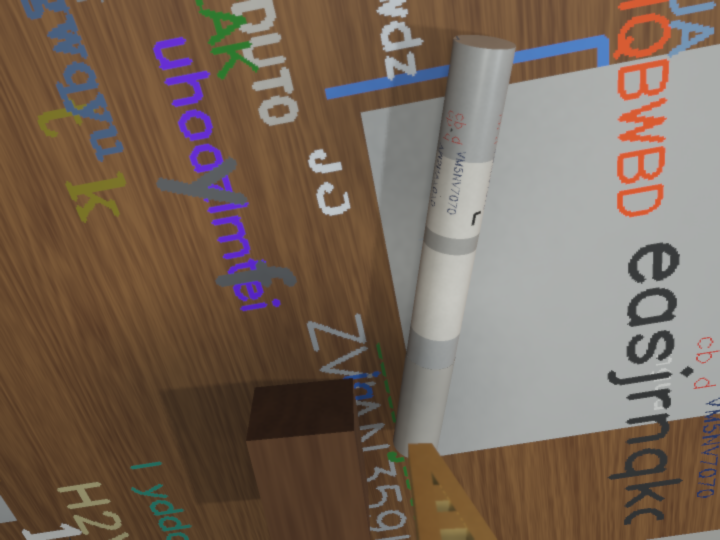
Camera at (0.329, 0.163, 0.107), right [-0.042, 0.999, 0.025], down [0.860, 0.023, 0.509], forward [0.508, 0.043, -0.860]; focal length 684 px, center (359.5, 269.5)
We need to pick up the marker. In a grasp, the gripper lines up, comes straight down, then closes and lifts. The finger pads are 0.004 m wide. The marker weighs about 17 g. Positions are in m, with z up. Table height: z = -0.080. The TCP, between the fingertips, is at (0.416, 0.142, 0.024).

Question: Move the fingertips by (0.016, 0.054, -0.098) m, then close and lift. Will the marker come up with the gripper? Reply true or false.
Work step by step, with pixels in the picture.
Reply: Open fingertips: (328, 267) and (552, 256)
Their height above the table: 0.006 m
Way in: clear.
The fingers overlap it by 0.010 m from their tips.
Width at the pads: 0.015 m
Once gripped, the pads press on it about 5° from head-on.
Weight: about 17 g
Center of mass: (444, 277), 0.004 m horizontally from the middle of where it's gripped
The pads can hold that.
Answer: true

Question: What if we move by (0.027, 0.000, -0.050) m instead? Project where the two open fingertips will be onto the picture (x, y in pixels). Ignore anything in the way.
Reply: (106, 396) and (381, 383)

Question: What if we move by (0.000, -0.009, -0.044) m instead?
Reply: (43, 319) and (352, 305)

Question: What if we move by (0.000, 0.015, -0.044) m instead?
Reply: (150, 321) and (457, 307)

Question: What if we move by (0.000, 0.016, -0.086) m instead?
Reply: (189, 235) and (438, 224)
